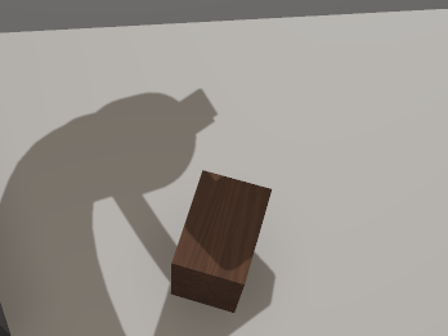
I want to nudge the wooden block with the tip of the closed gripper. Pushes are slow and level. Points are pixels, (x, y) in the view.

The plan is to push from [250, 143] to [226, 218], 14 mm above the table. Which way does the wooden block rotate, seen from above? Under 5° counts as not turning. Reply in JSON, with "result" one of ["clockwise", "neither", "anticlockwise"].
{"result": "neither"}

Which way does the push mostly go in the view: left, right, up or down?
down
